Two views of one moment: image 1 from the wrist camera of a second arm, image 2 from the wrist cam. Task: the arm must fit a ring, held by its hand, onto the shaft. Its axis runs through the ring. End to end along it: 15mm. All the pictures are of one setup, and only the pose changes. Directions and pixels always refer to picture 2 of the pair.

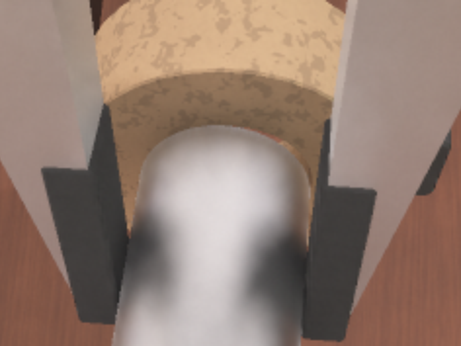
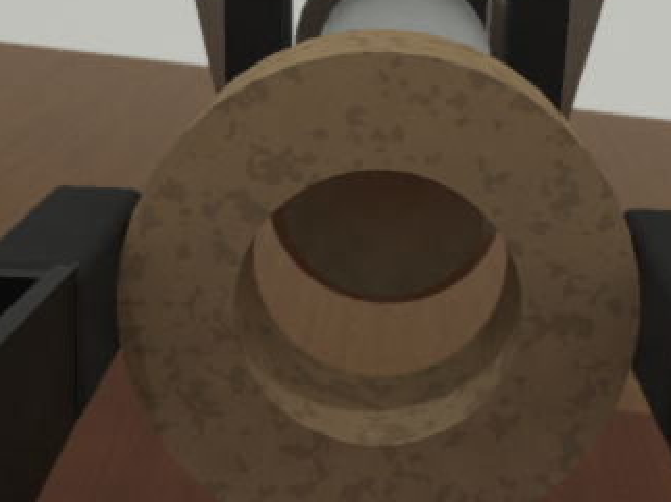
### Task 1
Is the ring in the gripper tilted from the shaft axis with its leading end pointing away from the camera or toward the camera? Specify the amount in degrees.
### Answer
8.5° away
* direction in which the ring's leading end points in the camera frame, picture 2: [0.00, -0.14, 0.99]

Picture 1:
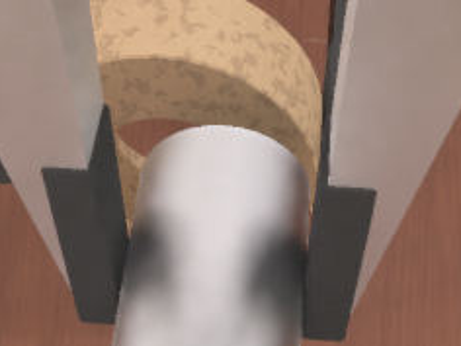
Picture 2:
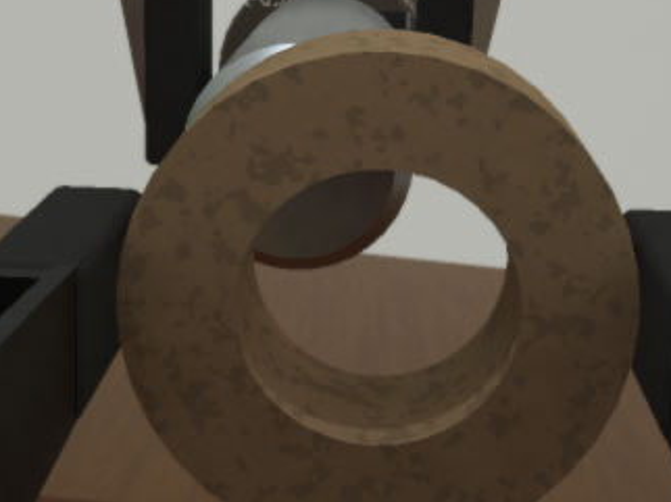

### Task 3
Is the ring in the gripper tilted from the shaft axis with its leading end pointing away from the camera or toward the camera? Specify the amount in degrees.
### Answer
0.0°
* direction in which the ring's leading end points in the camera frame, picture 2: [0.00, -0.14, 0.99]

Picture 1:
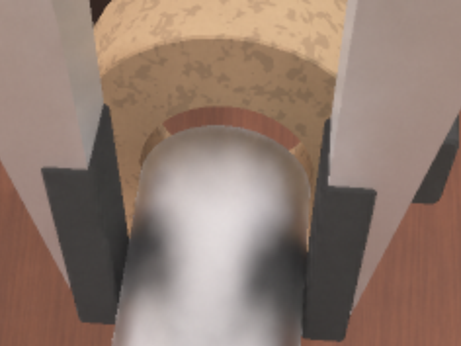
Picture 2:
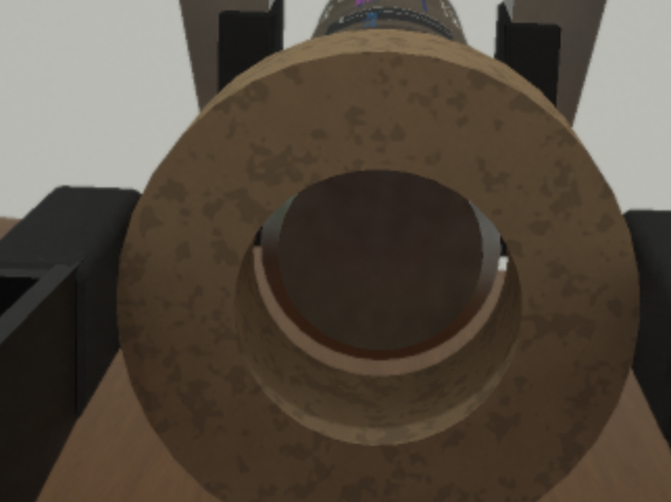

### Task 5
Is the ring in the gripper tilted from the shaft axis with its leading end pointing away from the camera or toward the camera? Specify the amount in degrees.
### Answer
0.0°
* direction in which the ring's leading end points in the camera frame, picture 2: [0.00, -0.14, 0.99]

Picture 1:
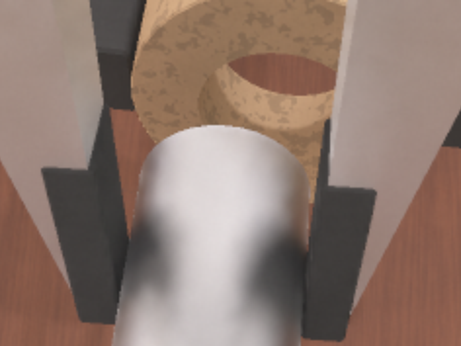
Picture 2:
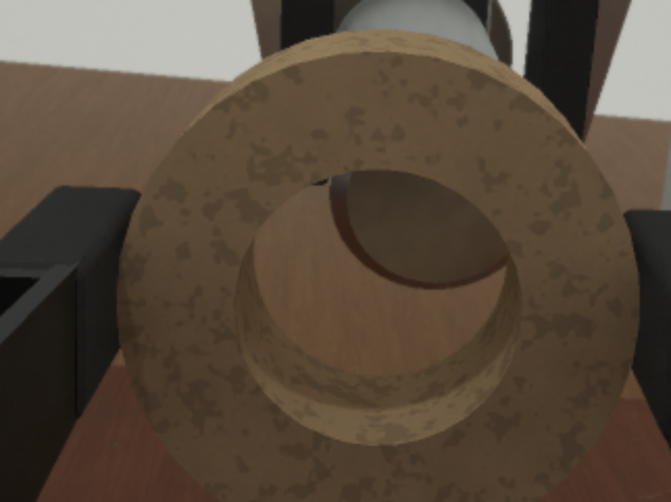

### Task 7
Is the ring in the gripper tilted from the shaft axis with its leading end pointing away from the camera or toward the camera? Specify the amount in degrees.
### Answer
8.7° away
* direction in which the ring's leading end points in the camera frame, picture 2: [0.00, -0.14, 0.99]

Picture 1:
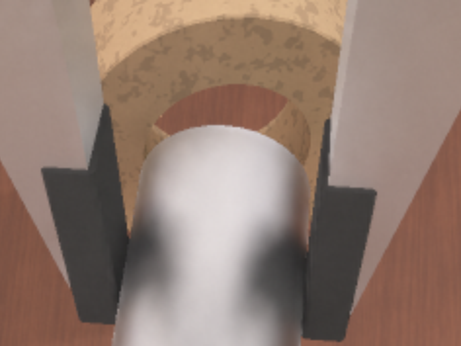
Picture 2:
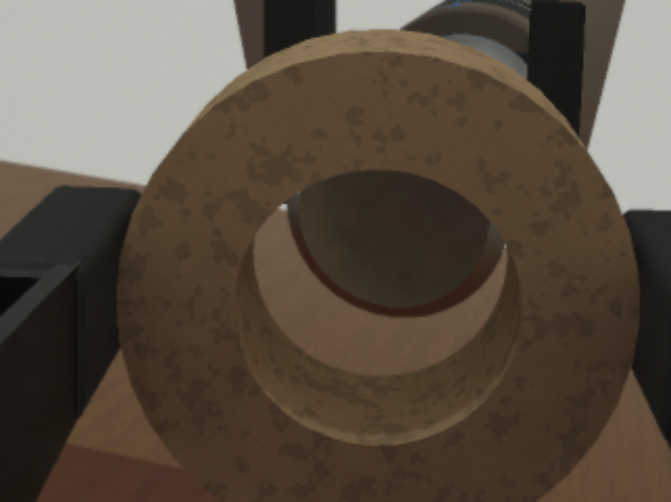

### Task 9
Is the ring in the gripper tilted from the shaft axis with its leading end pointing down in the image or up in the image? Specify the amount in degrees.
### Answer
0.2° up
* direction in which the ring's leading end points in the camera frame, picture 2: [0.00, -0.14, 0.99]

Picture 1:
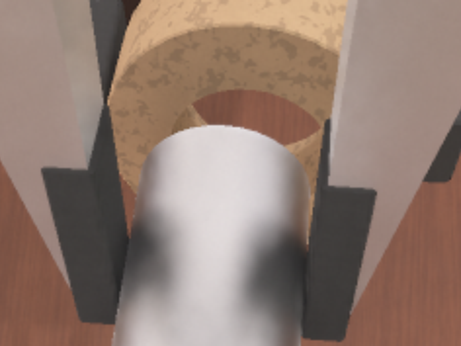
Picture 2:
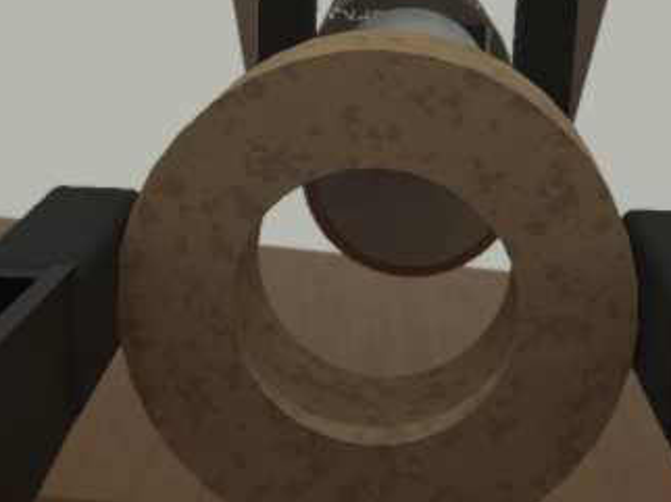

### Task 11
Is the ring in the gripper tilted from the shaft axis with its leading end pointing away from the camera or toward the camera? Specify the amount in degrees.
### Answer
0.5° away
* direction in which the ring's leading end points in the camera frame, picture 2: [0.05, -0.13, 0.99]
